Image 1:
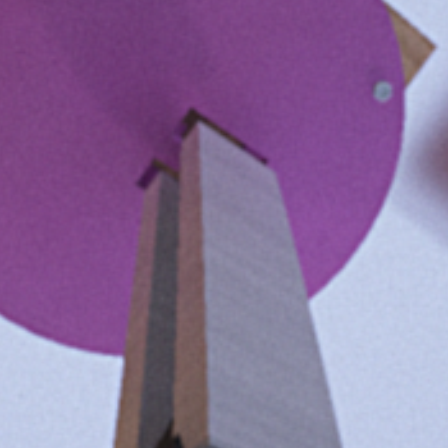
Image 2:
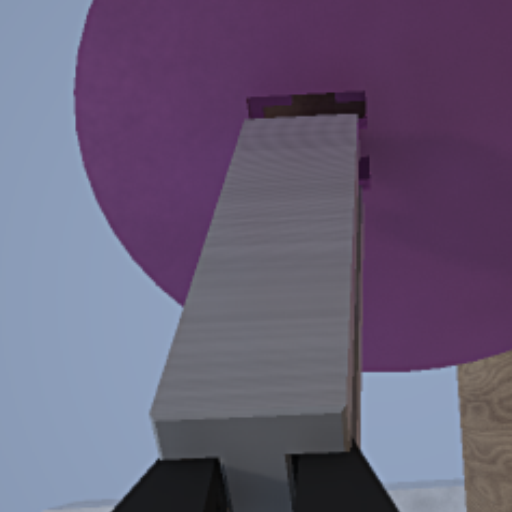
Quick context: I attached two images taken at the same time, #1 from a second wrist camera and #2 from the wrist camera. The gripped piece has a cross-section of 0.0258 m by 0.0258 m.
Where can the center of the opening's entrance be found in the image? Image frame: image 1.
(202, 172)

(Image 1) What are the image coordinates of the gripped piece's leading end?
(209, 181)

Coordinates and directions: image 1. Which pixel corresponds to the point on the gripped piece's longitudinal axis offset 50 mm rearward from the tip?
(215, 285)

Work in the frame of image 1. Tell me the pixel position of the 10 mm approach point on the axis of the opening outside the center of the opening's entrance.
(205, 183)

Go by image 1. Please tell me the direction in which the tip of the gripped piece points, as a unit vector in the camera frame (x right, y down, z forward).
[0.03, -0.47, 0.88]

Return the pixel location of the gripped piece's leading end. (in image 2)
(306, 167)

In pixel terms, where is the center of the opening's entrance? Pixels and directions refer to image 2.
(310, 145)

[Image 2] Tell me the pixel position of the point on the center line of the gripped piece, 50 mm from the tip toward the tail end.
(290, 273)

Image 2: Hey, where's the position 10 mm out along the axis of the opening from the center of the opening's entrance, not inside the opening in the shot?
(310, 167)

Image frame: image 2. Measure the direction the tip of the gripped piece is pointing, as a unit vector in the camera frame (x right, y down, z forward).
[-0.01, -0.52, 0.85]

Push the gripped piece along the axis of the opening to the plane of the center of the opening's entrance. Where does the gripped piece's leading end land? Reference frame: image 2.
(307, 149)

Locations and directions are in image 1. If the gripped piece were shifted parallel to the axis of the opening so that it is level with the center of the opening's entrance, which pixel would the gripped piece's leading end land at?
(206, 172)

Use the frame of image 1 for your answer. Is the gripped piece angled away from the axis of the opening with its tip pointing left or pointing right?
Right

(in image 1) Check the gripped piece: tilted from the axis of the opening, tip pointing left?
No

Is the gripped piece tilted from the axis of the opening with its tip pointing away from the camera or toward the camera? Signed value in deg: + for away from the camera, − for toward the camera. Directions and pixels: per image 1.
-7

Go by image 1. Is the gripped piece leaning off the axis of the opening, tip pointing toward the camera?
Yes

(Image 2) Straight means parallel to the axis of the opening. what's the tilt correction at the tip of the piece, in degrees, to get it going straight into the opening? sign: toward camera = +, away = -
+8°

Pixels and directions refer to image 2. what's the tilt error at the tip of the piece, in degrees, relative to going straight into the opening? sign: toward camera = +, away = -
-8°
